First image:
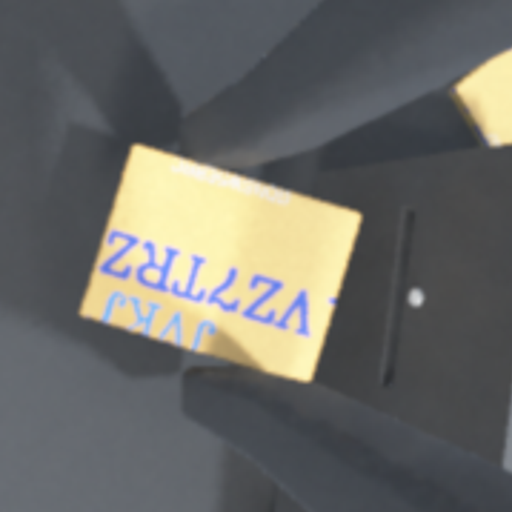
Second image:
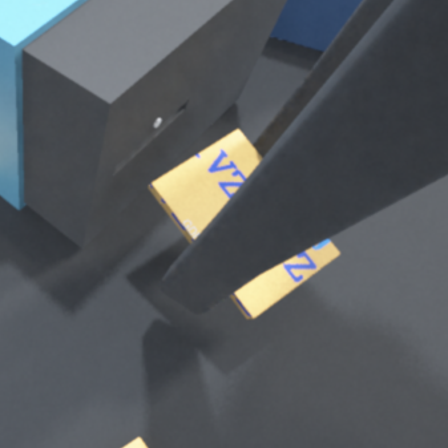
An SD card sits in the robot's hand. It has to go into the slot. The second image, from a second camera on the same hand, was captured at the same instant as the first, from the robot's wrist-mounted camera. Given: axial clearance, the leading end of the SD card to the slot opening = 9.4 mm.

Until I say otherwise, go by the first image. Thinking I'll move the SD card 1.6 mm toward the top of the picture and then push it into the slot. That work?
Not yet. Tilt the SD card's rear end 9.7° toward the bottom of the picture and 17.5° toward the viewer, pivoting on its leading end. Then make that move, and guide it straight in.
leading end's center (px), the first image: (332, 300)
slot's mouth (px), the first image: (397, 296)
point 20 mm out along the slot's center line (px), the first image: (265, 278)
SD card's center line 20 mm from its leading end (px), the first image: (191, 255)
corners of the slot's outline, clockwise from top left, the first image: (403, 208), (414, 207), (391, 386), (380, 384)
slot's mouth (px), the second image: (152, 136)
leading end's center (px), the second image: (193, 157)
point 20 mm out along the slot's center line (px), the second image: (235, 189)
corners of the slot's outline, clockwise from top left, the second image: (116, 166), (187, 101), (184, 109), (114, 173)
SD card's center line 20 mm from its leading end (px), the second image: (255, 236)
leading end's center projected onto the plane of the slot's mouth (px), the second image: (156, 134)
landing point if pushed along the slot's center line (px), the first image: (393, 308)
